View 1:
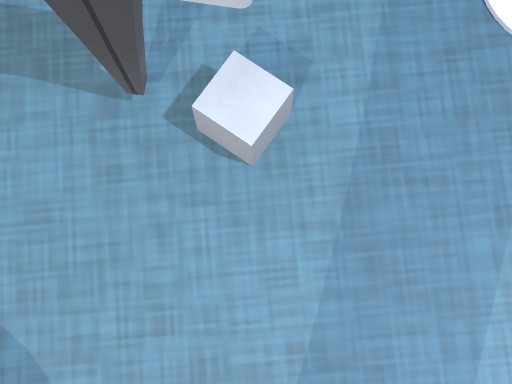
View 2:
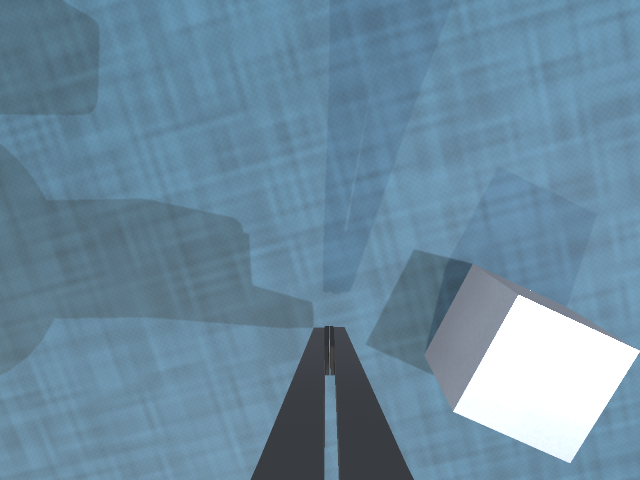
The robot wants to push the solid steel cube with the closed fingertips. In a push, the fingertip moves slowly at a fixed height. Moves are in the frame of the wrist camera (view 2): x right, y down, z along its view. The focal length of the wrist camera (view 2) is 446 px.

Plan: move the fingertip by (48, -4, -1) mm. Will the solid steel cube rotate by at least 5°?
Yes.

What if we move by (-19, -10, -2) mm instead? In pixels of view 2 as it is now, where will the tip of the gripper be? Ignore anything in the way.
(260, 305)
